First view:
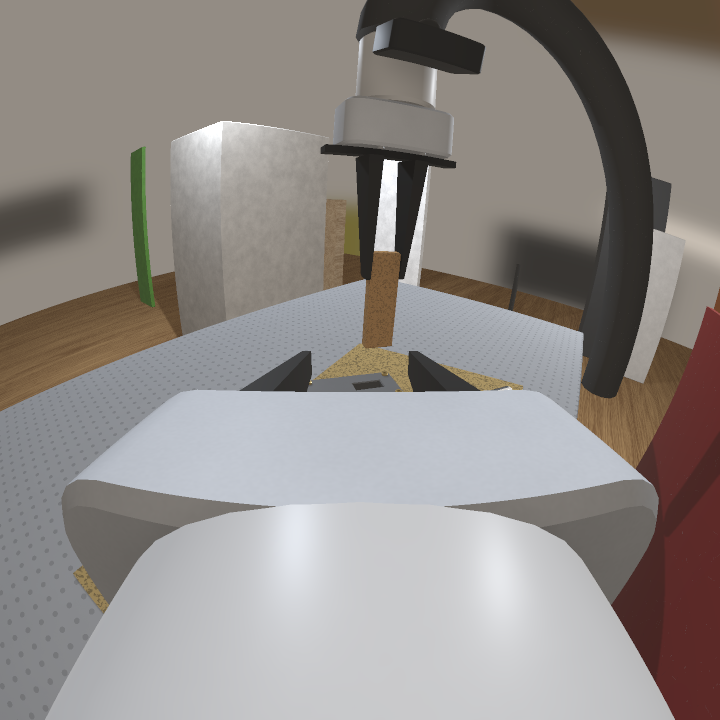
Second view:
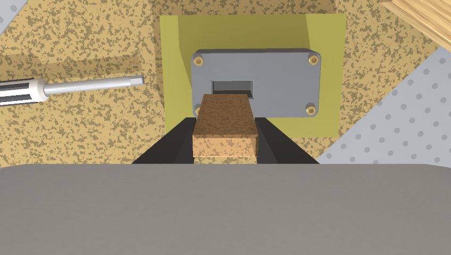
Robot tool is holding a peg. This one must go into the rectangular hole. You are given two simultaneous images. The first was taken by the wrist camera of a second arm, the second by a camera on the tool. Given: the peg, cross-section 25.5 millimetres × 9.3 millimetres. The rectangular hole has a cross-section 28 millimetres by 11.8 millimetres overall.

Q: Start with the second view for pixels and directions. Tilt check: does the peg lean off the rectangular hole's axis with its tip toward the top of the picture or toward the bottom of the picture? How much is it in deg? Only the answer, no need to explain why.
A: 0 degrees
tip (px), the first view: [376, 345]
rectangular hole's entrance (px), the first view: [368, 384]
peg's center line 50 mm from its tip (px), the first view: [381, 292]
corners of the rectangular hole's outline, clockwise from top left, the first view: [352, 383], [379, 380], [384, 386], [356, 389]
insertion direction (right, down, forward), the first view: [-0.06, 0.89, 0.45]
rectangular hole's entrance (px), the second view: [232, 89]
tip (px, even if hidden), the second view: [225, 101]
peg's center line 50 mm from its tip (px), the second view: [225, 123]
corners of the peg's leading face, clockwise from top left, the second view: [205, 95], [245, 95], [244, 107], [206, 107]
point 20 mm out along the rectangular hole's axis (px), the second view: [233, 95]
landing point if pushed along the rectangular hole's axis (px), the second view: [225, 89]
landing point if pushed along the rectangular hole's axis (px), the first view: [373, 384]
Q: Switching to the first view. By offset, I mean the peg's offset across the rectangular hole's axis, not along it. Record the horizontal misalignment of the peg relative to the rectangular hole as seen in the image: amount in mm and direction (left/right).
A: 4.8 mm right
